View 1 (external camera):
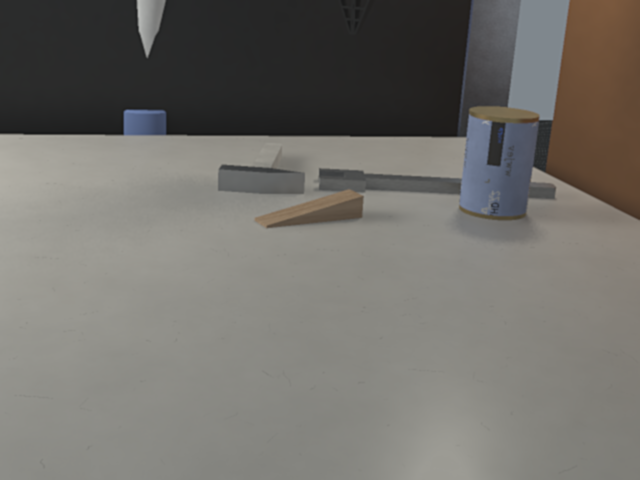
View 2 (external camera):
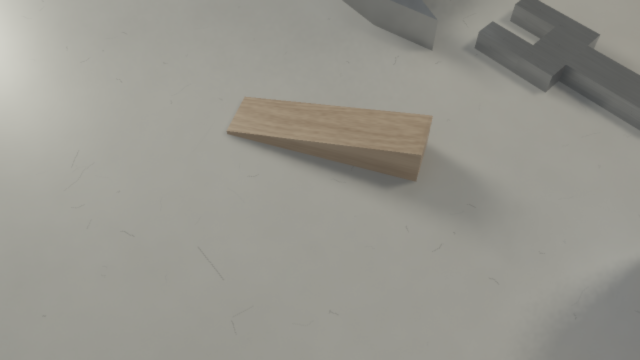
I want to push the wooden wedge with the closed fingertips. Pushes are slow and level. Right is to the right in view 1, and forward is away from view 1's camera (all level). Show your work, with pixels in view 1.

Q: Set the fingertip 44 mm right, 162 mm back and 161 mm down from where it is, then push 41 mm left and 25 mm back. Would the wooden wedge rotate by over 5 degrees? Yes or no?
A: Center of mass: (321, 210)
Path: (389, 202) to (352, 206)
The line of the push goes through the center of mass.
That leaves almost no lever to turn it.
Answer: No
